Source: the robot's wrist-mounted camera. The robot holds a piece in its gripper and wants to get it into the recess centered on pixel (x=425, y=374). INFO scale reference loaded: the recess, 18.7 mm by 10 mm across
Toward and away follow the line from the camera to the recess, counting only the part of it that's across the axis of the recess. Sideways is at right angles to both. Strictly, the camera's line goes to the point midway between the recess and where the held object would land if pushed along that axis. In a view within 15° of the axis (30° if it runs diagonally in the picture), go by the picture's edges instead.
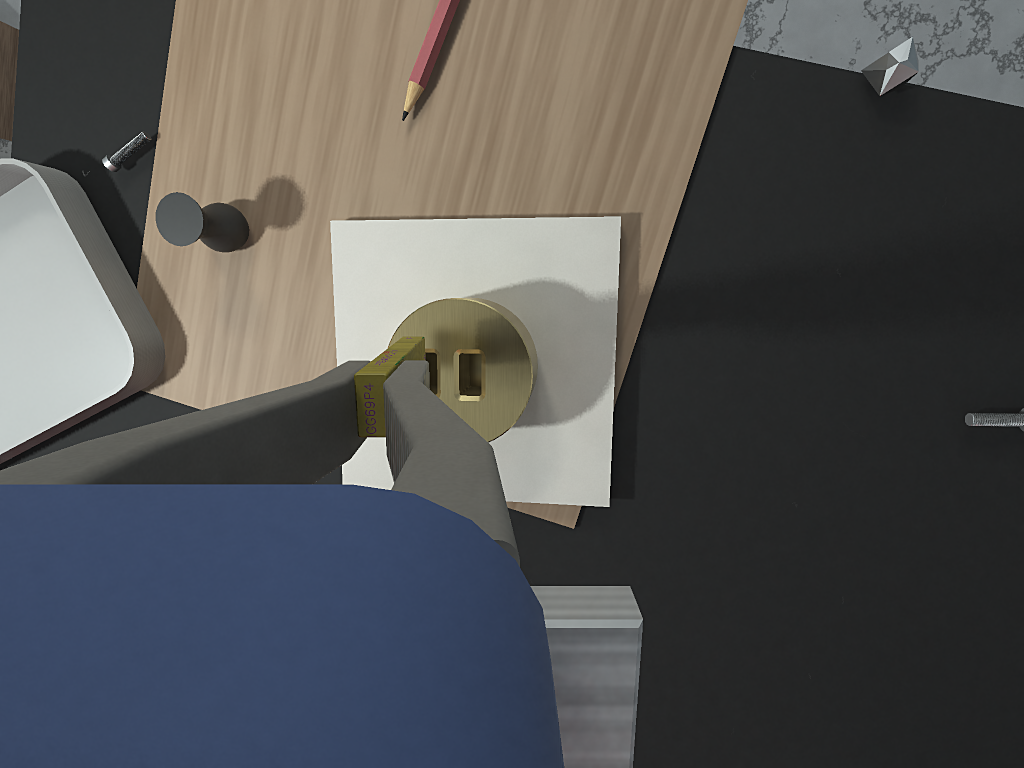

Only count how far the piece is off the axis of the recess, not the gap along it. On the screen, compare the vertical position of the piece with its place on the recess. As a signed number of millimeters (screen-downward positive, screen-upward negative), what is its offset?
-7.8 mm
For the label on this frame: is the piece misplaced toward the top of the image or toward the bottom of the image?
Top
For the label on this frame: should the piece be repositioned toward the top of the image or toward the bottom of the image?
Bottom
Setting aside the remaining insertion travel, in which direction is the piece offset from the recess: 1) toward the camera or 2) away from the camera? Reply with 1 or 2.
1
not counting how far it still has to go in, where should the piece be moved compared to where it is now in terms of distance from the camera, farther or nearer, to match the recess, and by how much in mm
farther, 5.8 mm
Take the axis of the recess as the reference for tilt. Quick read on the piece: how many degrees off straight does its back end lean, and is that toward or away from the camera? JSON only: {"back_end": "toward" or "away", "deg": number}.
{"back_end": "toward", "deg": 5}
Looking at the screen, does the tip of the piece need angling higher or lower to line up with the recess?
Lower
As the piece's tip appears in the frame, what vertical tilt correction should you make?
Tip tilted down
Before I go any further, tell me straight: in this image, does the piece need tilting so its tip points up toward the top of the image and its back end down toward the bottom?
No
